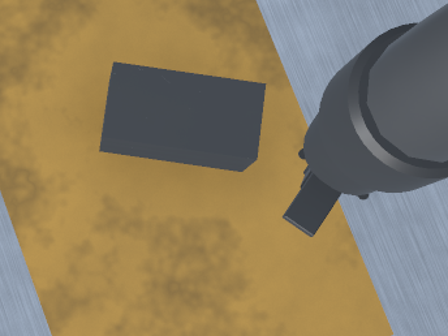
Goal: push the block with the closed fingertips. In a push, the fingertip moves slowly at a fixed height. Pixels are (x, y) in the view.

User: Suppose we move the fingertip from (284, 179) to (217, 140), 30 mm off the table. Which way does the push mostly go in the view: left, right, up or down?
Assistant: left

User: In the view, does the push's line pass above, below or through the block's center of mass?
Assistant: Through it

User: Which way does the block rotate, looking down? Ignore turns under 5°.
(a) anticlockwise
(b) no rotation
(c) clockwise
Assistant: b
